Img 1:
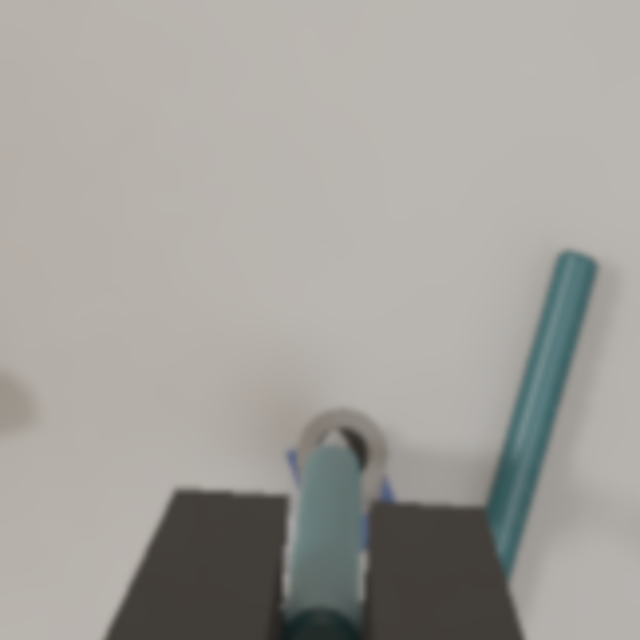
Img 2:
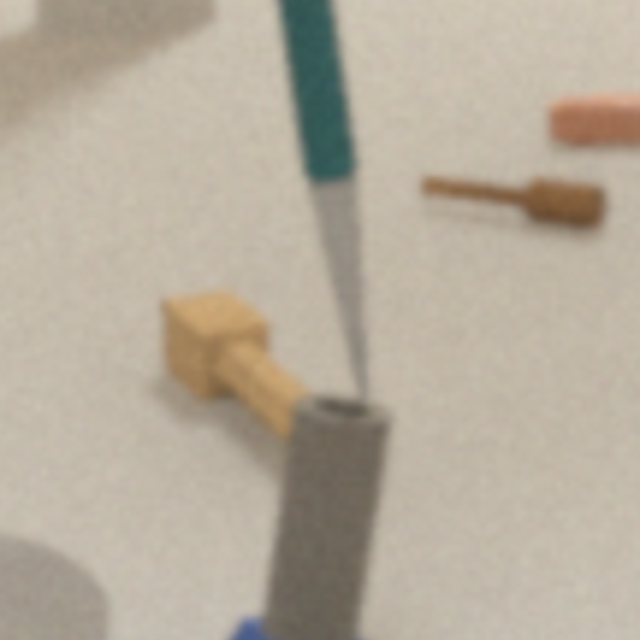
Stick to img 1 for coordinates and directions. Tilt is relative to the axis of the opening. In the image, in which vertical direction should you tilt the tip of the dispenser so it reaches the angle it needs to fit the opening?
Down
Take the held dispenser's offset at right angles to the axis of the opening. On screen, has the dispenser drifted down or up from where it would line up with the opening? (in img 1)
Up
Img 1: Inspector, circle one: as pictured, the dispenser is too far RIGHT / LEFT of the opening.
Left
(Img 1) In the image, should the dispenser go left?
No
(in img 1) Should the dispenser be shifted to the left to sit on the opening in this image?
No
